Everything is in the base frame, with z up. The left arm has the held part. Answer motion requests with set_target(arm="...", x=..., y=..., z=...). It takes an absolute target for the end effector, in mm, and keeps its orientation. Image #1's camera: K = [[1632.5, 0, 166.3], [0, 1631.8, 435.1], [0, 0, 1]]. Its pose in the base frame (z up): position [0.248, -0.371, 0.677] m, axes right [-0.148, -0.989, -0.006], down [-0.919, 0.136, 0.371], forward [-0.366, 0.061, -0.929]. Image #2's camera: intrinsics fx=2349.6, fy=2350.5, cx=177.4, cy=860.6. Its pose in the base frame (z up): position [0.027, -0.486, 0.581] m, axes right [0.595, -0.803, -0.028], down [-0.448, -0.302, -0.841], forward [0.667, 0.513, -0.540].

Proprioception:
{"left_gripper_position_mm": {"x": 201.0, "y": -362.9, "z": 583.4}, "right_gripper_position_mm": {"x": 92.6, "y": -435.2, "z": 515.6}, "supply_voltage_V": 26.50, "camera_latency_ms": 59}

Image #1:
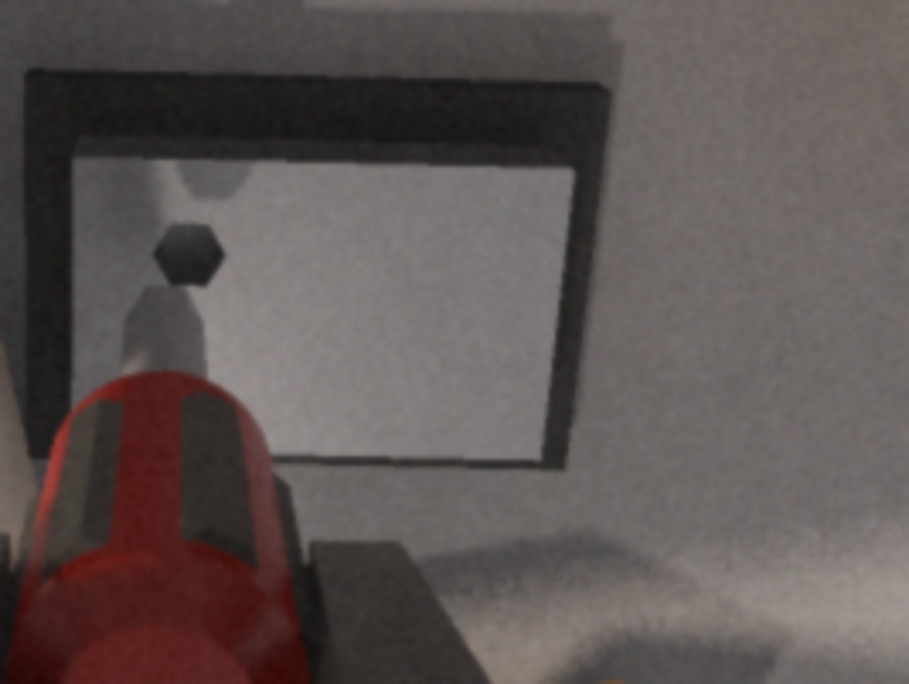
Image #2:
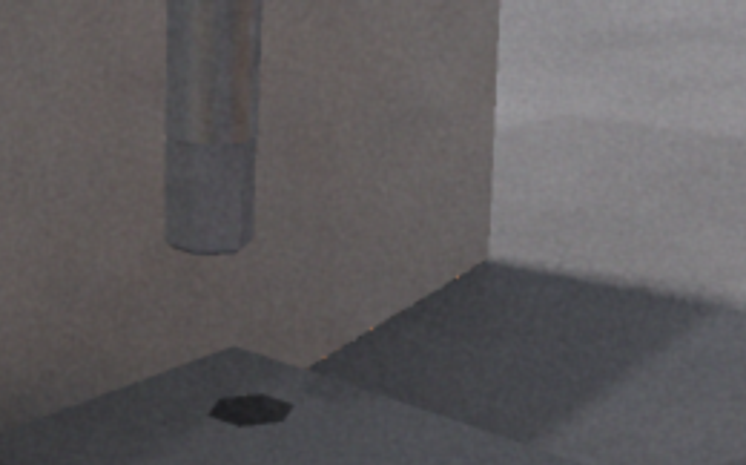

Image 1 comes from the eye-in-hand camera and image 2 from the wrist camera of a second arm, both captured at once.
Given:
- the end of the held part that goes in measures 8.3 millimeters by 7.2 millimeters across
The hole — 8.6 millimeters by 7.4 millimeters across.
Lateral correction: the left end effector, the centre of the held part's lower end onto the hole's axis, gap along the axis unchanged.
set_target(arm="left", x=203.0, y=-366.0, z=583.4)
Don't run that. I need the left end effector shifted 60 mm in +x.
set_target(arm="left", x=261.0, y=-362.9, z=583.4)
